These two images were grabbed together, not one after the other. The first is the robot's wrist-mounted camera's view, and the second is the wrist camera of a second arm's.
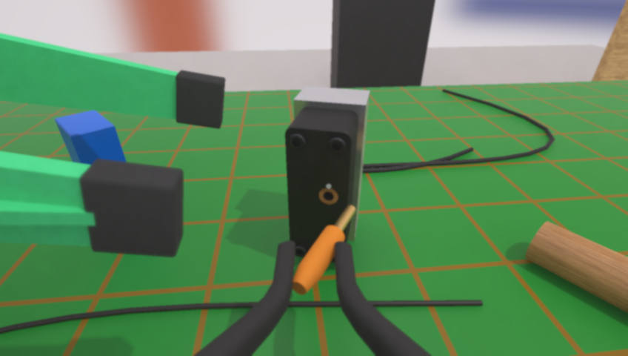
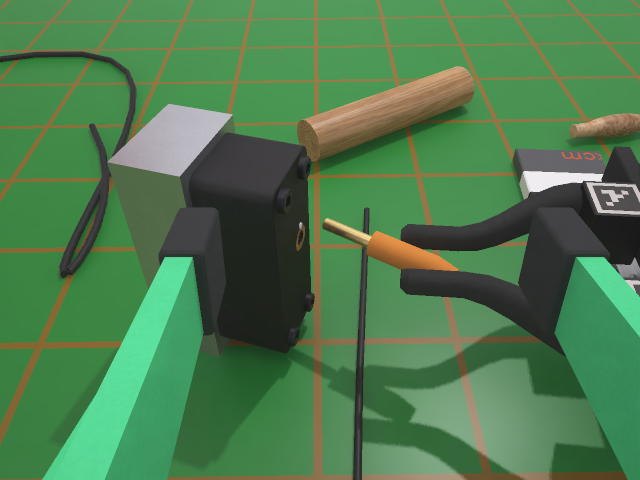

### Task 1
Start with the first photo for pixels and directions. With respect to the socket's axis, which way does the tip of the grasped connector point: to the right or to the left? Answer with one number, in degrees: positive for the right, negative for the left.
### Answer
14

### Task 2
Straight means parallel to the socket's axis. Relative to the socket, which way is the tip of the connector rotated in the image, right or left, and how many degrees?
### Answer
Right, 14 degrees

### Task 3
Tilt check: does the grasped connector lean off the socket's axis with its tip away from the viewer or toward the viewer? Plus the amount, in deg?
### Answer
3° toward

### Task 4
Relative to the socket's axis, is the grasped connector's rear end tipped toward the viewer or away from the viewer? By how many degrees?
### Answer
3° away

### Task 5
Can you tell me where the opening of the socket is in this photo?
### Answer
(328, 196)

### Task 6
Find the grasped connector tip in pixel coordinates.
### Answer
(351, 208)

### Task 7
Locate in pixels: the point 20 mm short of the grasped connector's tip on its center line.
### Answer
(332, 237)

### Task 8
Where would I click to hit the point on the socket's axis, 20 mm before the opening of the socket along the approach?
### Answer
(318, 225)

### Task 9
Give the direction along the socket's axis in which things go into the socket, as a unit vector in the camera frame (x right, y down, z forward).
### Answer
[0.22, -0.51, 0.83]

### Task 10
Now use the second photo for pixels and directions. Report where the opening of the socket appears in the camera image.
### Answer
(300, 237)

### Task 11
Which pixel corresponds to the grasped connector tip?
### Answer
(324, 223)

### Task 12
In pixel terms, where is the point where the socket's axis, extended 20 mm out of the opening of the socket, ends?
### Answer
(362, 251)

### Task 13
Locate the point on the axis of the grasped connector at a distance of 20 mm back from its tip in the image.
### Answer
(378, 245)

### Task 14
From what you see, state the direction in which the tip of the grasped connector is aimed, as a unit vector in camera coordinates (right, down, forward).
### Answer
[-0.84, -0.37, 0.39]

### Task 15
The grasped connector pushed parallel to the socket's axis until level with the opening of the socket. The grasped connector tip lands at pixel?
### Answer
(311, 220)

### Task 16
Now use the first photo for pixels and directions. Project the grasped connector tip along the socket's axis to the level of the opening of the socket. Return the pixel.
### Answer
(353, 202)

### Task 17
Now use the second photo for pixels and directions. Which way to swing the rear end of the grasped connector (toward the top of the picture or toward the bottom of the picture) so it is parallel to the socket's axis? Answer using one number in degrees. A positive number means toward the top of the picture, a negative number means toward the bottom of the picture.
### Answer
10

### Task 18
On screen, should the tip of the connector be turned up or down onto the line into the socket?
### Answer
down

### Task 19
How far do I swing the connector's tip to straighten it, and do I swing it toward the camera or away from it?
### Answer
10°, toward the camera
